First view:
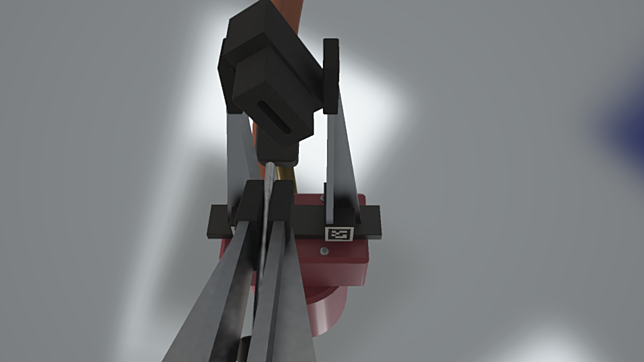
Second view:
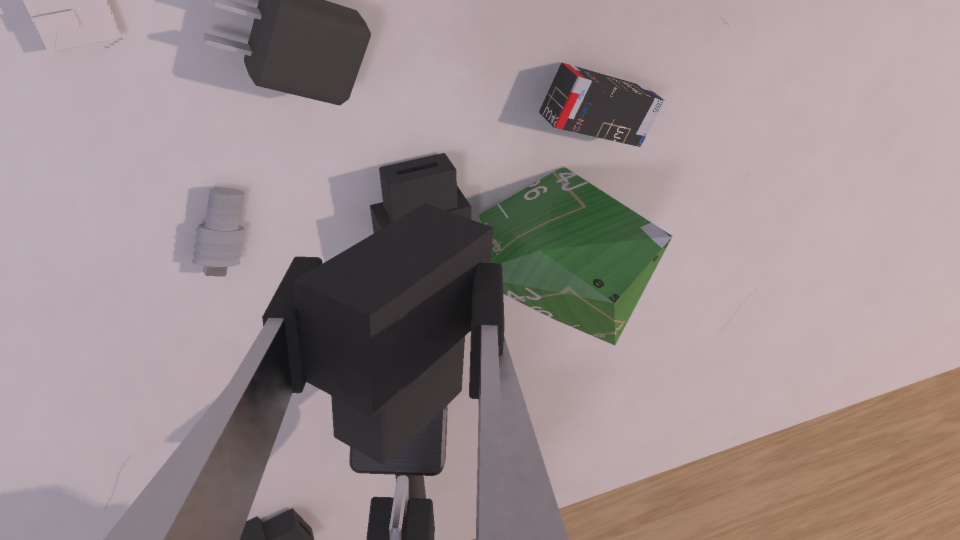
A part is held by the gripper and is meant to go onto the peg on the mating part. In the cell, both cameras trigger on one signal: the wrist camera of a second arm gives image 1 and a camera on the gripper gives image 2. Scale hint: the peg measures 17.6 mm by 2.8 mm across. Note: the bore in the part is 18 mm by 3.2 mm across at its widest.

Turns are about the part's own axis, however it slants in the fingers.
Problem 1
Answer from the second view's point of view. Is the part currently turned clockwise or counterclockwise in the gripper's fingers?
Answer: Clockwise

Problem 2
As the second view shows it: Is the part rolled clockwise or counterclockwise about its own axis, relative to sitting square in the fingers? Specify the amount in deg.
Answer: Clockwise, 31.8 degrees
